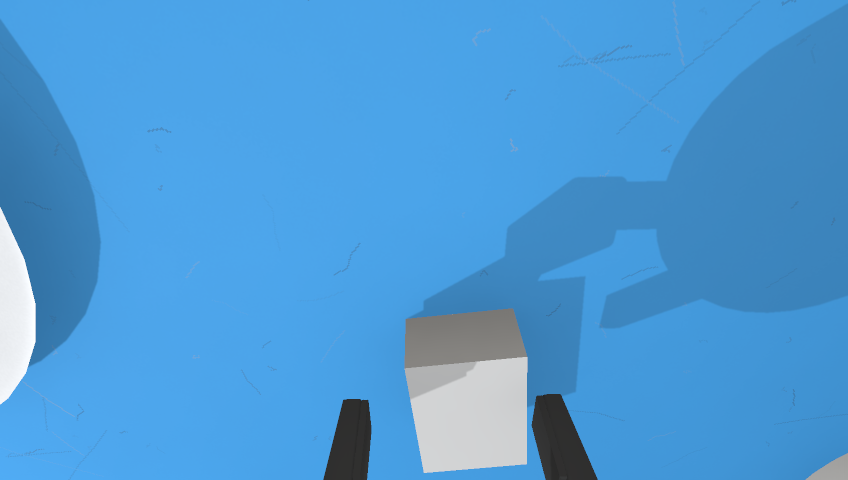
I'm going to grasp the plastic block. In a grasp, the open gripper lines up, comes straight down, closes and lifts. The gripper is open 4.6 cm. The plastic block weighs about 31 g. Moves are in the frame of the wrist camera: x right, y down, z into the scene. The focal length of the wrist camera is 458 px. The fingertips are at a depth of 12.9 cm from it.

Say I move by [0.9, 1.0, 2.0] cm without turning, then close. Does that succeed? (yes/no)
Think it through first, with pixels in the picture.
Open fingertips: [406, 422] and [547, 418]
Their height above the table: 1.3 cm
Way in: clear.
The fingers overlap it by 0.7 cm from their tips.
Width at the pads: 3.4 cm
Once gripped, the pads press on it about 5° from head-on.
Weight: about 31 g
Center of mass: [467, 392], 1.0 cm horizontally from the middle of where it's gripped
The pads can hold that.
Answer: yes
